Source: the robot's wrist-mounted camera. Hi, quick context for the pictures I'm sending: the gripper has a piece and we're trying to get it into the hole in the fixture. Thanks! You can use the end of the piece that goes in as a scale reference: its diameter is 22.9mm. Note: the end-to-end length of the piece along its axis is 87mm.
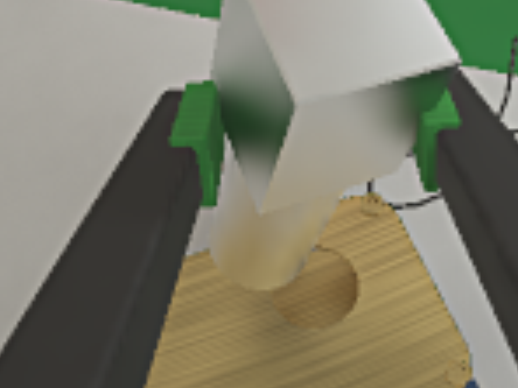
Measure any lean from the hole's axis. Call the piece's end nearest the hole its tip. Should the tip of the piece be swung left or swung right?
It should be swung right.
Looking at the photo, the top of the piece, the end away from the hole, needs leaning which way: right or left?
left
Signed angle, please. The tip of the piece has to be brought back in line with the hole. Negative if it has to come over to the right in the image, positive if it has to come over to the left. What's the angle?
-14°
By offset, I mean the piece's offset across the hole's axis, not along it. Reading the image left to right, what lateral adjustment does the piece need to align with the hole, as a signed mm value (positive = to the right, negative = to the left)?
+11 mm
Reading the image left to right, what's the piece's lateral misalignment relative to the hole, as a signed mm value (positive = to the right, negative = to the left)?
-11 mm
